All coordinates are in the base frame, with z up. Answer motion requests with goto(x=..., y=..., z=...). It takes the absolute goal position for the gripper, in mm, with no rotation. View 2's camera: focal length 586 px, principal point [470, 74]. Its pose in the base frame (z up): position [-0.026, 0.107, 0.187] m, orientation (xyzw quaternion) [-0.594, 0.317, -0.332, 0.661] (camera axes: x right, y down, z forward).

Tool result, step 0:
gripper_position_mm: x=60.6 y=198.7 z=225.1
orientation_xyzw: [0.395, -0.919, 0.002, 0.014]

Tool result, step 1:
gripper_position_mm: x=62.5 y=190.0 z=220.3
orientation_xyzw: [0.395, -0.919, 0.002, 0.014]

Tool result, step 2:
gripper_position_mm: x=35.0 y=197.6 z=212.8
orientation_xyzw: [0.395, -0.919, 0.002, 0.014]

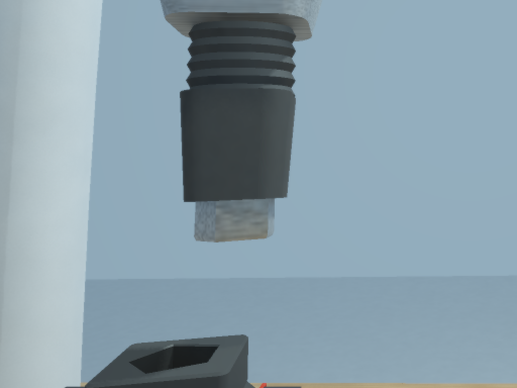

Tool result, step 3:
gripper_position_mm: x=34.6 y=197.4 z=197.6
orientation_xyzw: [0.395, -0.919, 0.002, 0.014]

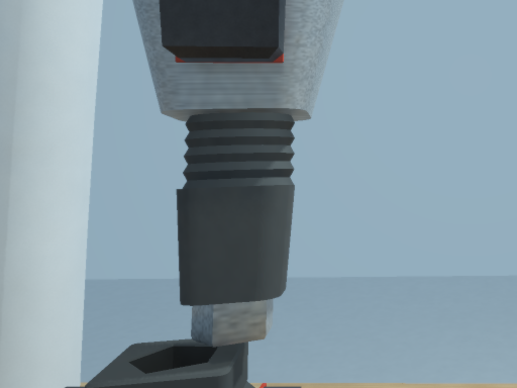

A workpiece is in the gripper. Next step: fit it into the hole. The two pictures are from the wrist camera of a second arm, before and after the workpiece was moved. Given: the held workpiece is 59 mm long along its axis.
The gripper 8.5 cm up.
goto(x=34.6, y=197.4, z=282.6)
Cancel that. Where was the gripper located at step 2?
x=35.0 y=197.6 z=212.8
